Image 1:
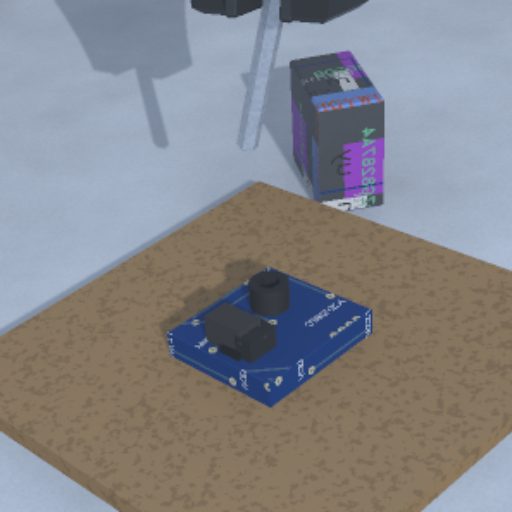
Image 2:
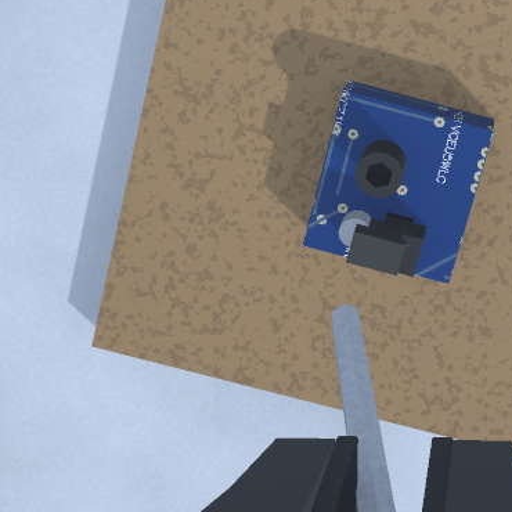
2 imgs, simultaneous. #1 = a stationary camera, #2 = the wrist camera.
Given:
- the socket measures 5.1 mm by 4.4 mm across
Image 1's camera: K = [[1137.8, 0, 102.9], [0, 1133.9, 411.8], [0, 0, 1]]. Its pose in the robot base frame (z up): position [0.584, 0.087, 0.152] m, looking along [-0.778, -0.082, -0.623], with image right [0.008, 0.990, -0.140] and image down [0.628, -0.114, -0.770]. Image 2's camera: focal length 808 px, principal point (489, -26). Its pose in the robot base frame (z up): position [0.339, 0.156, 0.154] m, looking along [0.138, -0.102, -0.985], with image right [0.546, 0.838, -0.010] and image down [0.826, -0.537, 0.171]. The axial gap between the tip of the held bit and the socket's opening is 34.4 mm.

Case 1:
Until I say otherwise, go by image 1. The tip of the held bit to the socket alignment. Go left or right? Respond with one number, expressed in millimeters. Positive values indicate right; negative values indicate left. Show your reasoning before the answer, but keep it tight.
Tip at (247, 146), socket at (268, 281)
Gap along the axis ≈ 34.4 mm
Pushed straight in, it lands at (257, 295)
Its miss has a component of 12.4 px left
Scale that way ≈ 4.77 px/mm
Offset = 12.4 / 4.77 = 2.6 mm
Answer: 2.6
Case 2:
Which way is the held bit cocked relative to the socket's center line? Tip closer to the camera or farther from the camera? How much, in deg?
11 degrees farther
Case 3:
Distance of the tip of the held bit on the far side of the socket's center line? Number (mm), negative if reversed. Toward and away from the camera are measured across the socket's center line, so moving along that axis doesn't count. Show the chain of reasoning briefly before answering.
Image 1: tip at (247, 146), socket at (268, 281)
Image 2: tip at (344, 315), socket at (378, 175)
Let g be the gap along the axis, d the offset away from image 1's camera, and s the offset to the right in image 1
s ≈ -2.6 mm
In image 1 it looks 26.2 mm out along the axis: 0.84 g + 0.55 d = 26.2
In image 2 it looks 19.4 mm out along the axis: 0.42 g - 0.61 d - 0.67 s = 19.4
Solving: g = 34.6 mm, d = -5.2 mm
Answer: -5.2
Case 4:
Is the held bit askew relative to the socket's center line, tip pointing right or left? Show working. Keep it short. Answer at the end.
Tip at (247, 146)
20 mm back along its center line: (264, 55)
If it were straight, that would be at (240, 44)
The difference has a component of 23.7 px right
At about 5.65 px/mm, that's 23.7 / 5.65 = 4.2 mm
Its back end leans asin(4.2 / 20) = 12° that way, so its tip points left
Answer: left
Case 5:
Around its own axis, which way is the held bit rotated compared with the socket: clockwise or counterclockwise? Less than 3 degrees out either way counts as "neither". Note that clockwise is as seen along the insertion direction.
counterclockwise
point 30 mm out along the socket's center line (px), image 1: (261, 153)
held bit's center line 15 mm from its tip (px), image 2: (357, 393)
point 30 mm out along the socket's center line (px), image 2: (348, 262)
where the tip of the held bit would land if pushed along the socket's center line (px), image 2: (379, 204)
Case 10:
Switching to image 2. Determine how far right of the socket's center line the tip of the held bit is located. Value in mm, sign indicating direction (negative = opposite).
1.8
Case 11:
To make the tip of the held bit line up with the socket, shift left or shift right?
left
